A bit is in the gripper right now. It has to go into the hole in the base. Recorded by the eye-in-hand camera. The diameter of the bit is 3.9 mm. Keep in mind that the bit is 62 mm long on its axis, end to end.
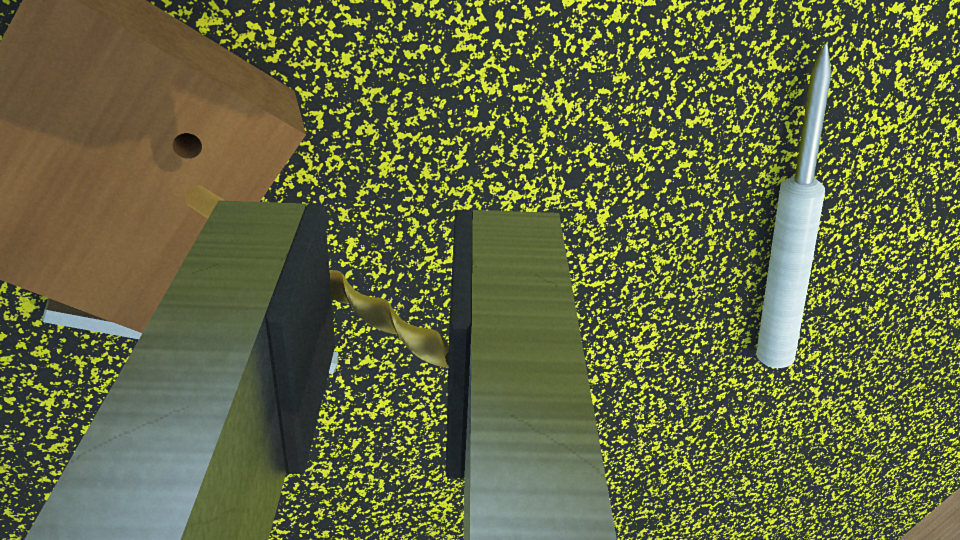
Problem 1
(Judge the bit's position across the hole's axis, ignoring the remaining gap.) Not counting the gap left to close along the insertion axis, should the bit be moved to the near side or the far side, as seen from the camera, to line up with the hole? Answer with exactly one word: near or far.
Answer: near
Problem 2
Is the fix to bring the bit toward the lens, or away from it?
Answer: Toward the lens, 6 mm.
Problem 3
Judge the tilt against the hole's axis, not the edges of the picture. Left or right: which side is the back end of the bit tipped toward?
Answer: Right
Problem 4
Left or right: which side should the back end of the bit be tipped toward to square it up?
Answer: Left
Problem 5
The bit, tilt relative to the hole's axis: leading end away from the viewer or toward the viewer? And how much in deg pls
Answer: Away, 8 degrees
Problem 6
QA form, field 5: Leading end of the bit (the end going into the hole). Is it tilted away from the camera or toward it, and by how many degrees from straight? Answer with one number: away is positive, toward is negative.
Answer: 8°
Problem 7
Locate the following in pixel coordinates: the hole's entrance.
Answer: (187, 145)
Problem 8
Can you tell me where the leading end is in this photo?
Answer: (194, 195)
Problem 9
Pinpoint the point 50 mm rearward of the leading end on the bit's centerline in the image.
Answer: (389, 319)
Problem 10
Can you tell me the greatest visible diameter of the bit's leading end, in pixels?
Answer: 24 px
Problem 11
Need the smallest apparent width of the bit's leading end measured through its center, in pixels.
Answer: 21 px
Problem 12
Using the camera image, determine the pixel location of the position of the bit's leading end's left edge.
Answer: (183, 196)
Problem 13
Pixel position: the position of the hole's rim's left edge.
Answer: (172, 144)
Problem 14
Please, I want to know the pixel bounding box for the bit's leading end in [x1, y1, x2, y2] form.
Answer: [183, 184, 205, 206]
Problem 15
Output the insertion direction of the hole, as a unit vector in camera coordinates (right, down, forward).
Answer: [-0.29, -0.52, 0.80]
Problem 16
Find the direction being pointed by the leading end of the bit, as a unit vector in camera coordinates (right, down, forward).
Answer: [-0.71, -0.37, 0.60]
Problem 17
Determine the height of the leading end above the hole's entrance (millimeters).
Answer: 7 mm
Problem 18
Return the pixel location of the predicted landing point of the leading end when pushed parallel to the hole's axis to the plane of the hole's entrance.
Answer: (195, 176)
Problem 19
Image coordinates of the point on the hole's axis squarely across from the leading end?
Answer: (186, 163)
